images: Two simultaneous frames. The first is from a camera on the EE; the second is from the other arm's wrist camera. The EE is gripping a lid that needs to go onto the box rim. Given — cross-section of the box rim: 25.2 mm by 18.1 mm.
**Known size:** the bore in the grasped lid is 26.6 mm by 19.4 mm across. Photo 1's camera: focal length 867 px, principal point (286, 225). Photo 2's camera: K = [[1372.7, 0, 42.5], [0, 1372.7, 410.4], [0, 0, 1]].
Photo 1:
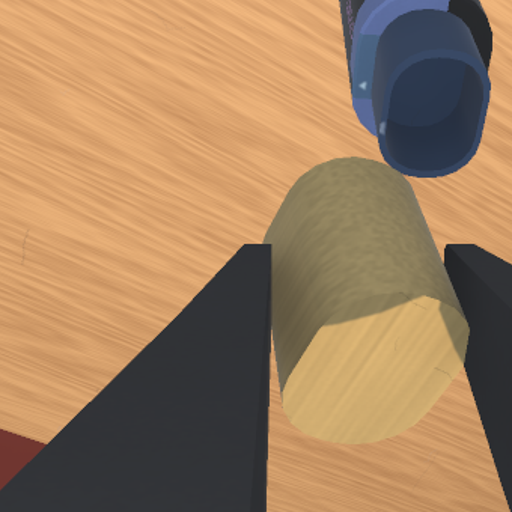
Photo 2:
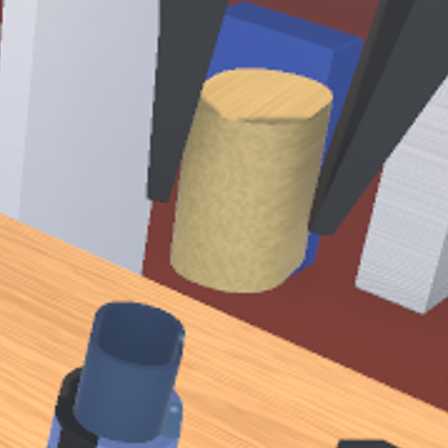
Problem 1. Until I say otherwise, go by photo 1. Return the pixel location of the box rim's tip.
(433, 116)
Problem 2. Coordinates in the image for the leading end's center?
(337, 230)
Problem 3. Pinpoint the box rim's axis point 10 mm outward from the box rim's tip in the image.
(442, 146)
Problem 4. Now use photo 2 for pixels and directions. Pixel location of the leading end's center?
(237, 258)
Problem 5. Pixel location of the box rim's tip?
(138, 334)
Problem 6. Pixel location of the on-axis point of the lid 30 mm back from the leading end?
(259, 114)
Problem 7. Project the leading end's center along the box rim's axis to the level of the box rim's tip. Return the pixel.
(222, 313)
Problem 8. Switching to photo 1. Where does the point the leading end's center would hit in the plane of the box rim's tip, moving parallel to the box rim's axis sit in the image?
(334, 189)
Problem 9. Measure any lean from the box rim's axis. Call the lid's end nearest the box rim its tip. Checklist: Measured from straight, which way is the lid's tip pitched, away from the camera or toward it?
The tip is pitched 2.0° toward the camera.
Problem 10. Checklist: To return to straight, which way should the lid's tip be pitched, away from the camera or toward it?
The tip should be pitched 2.0° away from the camera.
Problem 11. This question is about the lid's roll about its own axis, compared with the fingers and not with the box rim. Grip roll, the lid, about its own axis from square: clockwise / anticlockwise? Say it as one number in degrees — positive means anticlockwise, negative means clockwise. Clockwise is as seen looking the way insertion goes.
-25.1
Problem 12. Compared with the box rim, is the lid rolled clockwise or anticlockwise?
clockwise
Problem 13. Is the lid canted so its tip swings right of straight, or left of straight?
Left
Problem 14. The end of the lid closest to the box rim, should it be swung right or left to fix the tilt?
It should be swung right.
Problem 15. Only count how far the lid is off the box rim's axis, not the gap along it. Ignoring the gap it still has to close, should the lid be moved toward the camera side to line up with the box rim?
Yes
